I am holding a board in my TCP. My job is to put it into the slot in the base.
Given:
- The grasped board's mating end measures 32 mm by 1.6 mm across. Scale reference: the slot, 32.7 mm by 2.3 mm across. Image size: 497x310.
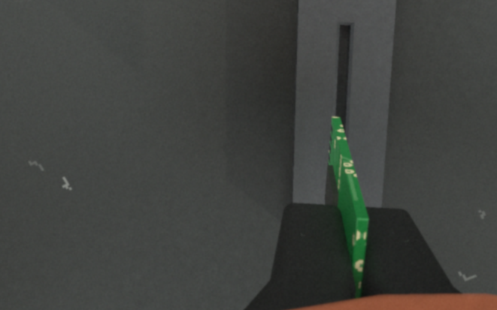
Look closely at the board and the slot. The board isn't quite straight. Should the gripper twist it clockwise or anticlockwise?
anticlockwise
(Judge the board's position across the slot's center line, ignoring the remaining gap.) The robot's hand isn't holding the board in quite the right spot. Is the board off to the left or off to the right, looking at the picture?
It's off to the left.
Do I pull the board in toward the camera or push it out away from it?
Pull it in toward the camera, 13.7 mm.
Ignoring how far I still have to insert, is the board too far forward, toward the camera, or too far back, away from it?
It's too far back.
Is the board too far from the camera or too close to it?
Too far from the camera, by 13.7 mm.
